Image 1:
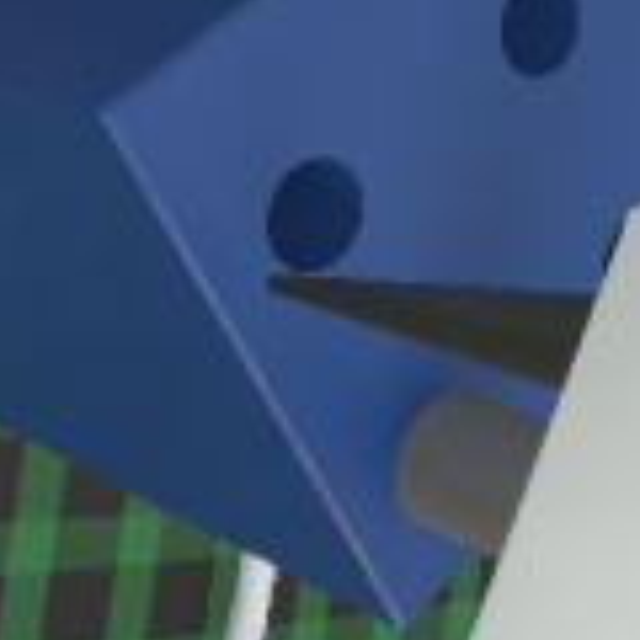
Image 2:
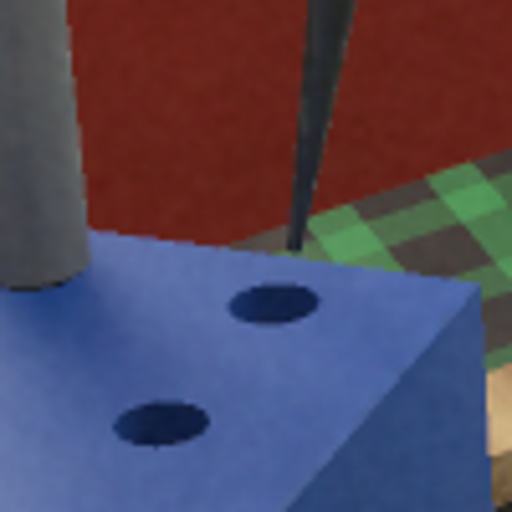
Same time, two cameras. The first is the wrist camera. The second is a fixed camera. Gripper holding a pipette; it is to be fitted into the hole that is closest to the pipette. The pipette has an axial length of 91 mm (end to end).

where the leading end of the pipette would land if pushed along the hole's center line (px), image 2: [296, 274]
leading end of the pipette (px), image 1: [274, 284]
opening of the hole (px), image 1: [316, 215]
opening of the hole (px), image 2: [273, 304]
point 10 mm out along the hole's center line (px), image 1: [408, 244]
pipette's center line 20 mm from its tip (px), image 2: [324, 49]
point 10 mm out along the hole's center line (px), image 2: [265, 202]
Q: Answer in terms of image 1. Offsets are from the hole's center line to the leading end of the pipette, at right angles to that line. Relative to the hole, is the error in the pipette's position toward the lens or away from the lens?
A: Toward the lens
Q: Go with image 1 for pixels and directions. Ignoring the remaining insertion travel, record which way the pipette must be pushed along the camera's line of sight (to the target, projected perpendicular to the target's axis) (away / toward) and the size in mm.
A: Away, 3.2 mm
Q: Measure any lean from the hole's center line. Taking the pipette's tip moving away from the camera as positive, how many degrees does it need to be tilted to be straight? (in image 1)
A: -11°
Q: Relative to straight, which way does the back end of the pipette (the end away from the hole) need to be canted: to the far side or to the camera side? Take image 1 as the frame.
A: Far side
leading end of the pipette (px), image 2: [294, 249]
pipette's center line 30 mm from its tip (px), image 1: [527, 333]
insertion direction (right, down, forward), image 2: [0.03, 0.84, 0.53]
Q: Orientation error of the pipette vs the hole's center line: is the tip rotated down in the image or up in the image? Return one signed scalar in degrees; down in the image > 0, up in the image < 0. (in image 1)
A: +5
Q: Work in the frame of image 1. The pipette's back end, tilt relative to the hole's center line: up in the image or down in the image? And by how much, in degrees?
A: up, 5°
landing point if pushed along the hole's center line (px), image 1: [253, 276]
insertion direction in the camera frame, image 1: [-0.77, -0.16, 0.62]
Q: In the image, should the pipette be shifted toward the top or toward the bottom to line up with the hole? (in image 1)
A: Toward the top
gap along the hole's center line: 2.5 mm
